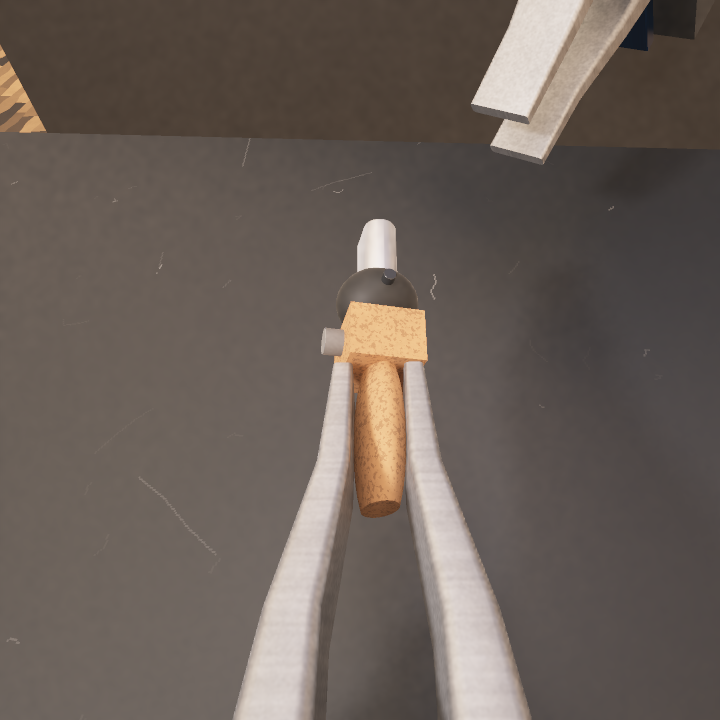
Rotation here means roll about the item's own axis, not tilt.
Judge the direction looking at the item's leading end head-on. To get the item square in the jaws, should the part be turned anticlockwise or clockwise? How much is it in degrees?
clockwise, 14°

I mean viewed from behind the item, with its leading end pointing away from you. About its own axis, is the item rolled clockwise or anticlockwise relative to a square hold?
clockwise

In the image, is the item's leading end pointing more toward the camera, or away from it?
away

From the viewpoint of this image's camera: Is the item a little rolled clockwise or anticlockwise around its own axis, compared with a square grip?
clockwise
